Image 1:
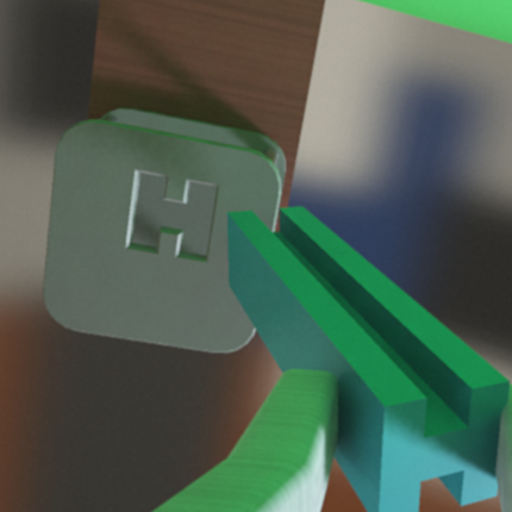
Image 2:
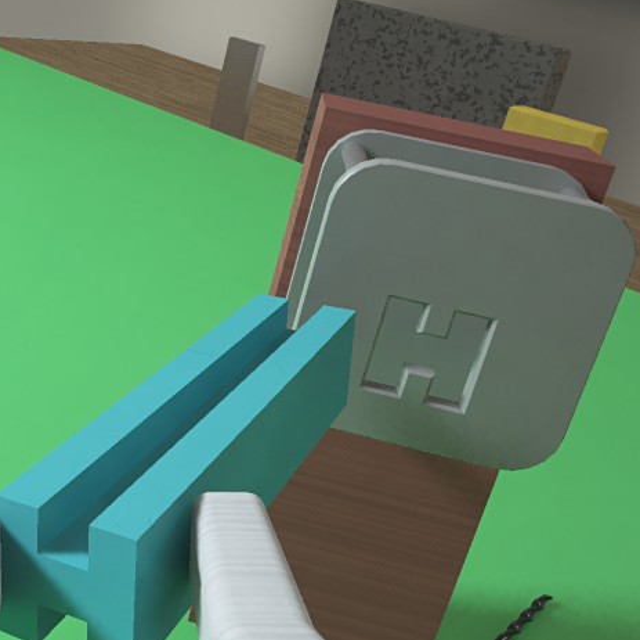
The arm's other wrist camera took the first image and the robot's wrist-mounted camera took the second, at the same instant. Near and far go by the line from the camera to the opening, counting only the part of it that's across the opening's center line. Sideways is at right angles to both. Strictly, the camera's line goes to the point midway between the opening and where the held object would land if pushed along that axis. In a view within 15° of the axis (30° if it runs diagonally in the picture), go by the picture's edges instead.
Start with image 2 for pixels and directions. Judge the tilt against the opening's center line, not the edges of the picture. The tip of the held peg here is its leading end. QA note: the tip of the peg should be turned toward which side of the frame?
Left
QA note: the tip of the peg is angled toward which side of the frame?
Right
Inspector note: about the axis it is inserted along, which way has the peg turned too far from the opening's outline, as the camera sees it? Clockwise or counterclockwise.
counterclockwise
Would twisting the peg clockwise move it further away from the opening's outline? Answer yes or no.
No
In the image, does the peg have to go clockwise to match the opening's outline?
Yes.
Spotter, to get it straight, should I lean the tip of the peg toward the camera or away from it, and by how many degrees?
Toward the camera, 8°
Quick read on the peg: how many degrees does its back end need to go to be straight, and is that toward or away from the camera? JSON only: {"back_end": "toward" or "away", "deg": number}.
{"back_end": "away", "deg": 8}
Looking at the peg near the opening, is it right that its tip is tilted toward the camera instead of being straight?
No
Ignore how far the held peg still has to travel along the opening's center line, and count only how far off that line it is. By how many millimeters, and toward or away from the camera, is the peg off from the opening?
11 mm toward the camera.
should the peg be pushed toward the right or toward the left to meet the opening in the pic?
toward the right
